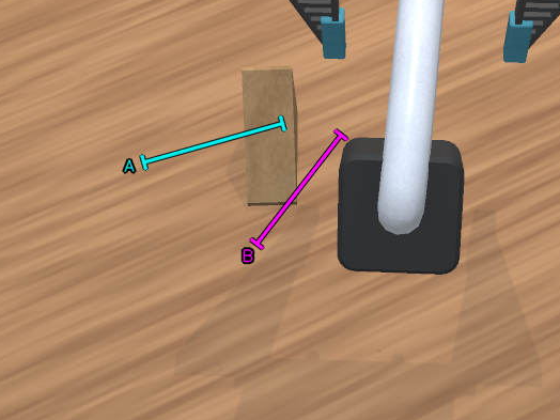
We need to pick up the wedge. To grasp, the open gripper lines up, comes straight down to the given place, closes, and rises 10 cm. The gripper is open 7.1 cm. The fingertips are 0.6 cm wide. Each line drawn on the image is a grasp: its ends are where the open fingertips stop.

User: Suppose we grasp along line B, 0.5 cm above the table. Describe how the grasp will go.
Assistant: It slips out of the fingers as they lift.
